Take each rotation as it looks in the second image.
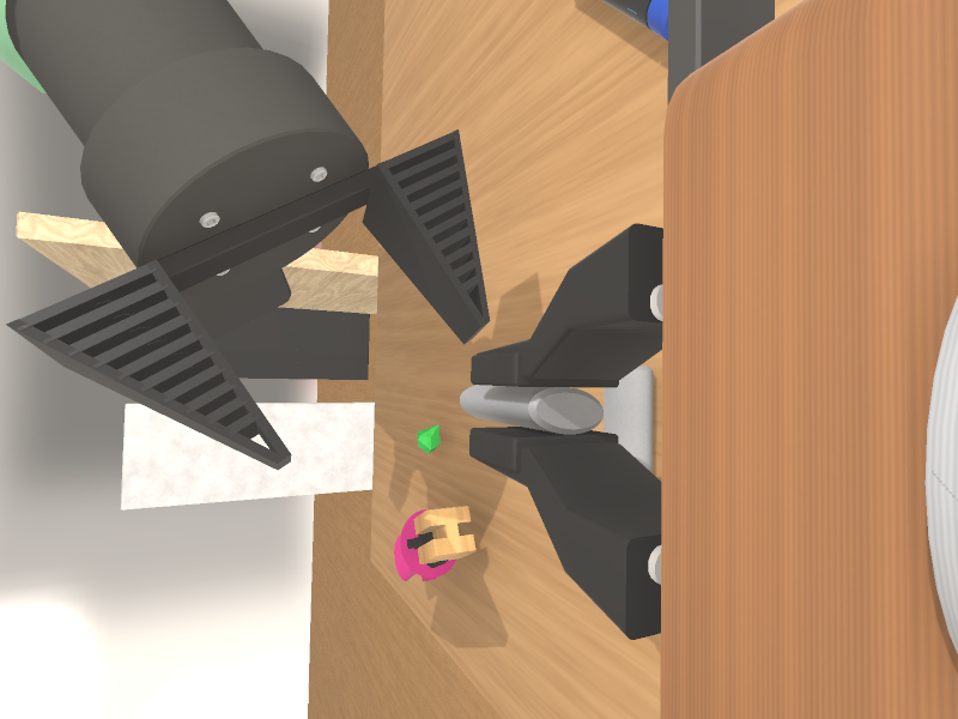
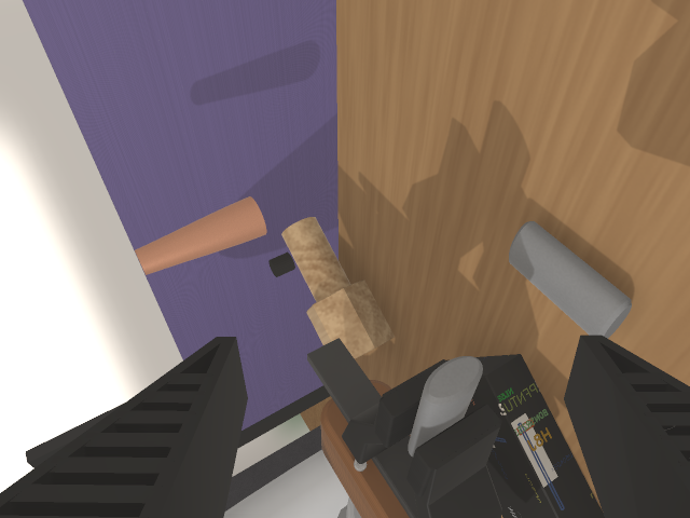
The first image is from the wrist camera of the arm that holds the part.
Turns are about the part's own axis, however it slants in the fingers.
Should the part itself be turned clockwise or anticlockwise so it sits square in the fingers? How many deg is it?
Clockwise, 5.5°
